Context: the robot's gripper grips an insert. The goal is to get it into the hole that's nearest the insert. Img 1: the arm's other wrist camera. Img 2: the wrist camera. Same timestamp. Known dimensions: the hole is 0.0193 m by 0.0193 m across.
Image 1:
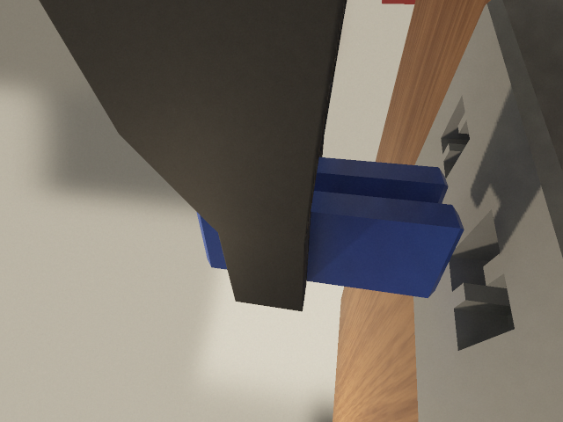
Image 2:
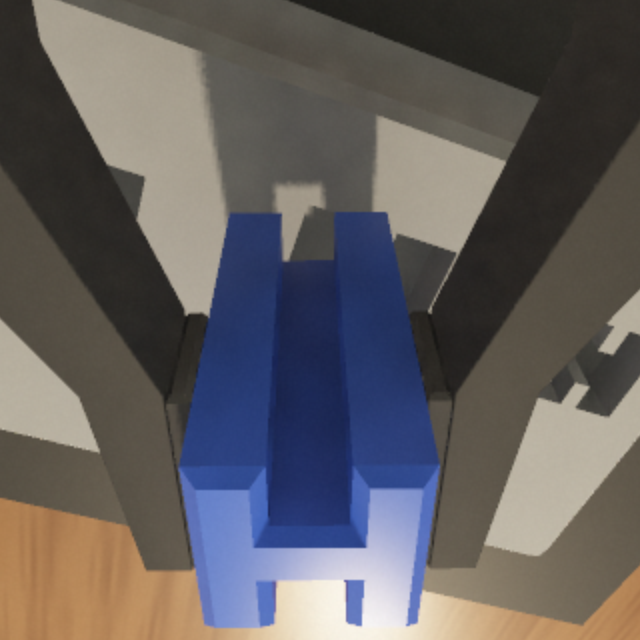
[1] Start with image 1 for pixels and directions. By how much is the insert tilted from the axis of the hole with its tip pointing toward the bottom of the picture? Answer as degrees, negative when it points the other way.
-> 0

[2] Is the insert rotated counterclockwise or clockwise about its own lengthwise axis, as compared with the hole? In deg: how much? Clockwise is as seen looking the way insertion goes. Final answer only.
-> 19° counterclockwise

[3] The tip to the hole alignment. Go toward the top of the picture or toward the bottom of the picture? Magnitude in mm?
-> 8.4 mm down
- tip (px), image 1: [439, 232]
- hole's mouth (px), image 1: [473, 284]
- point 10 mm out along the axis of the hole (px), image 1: [414, 276]
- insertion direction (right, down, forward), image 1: [0.98, 0.11, -0.14]
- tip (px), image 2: [308, 278]
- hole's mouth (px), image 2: [355, 296]
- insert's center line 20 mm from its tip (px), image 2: [309, 378]
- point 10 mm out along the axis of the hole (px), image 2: [360, 338]
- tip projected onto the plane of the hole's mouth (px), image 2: [308, 254]
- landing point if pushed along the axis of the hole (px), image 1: [477, 236]

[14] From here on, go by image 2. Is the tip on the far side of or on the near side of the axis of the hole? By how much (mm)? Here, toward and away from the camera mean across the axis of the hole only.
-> 6.3 mm to the near side

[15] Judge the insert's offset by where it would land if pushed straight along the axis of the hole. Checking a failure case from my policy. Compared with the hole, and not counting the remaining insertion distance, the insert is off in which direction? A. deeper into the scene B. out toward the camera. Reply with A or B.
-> B
